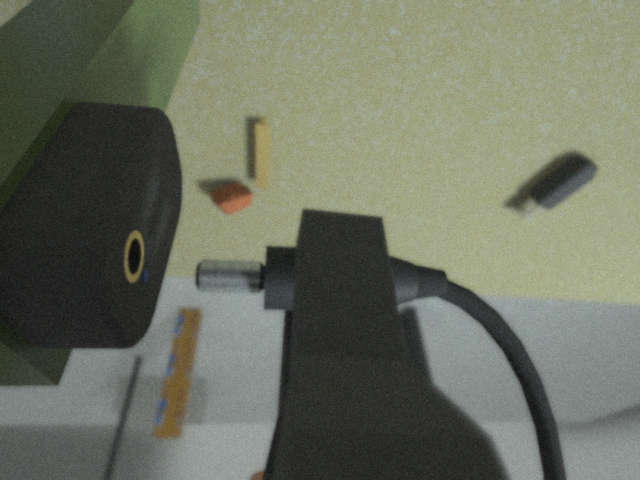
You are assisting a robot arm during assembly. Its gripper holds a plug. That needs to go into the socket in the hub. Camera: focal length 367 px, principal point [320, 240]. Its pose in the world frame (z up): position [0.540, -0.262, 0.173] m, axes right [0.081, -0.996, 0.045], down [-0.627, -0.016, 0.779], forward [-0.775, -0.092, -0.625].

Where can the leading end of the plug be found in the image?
[197, 275]
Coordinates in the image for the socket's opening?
[134, 256]
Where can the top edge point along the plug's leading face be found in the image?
[198, 263]
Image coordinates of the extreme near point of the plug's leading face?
[195, 275]
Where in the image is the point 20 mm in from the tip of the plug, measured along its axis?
[317, 279]
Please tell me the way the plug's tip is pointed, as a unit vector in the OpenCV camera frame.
[-0.99, -0.04, -0.14]
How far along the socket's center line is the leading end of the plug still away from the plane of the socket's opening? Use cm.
0.91 cm
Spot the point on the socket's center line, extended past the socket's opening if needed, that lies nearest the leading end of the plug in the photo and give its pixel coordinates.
[195, 258]
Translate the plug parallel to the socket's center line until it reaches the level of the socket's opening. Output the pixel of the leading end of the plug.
[139, 273]
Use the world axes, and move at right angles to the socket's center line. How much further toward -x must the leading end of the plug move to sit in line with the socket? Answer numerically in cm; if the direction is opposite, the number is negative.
-0.36
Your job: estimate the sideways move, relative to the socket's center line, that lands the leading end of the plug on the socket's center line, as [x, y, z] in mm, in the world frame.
[3.6, -0.2, -0.8]
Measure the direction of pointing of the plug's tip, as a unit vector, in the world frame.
[0.05, 1.00, 0.01]
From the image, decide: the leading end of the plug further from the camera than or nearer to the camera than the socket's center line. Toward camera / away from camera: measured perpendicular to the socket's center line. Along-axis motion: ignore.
Further
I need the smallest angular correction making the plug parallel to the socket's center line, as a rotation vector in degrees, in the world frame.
[0, 0, 0]
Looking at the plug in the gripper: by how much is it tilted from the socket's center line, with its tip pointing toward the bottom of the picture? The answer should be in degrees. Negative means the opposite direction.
0.2
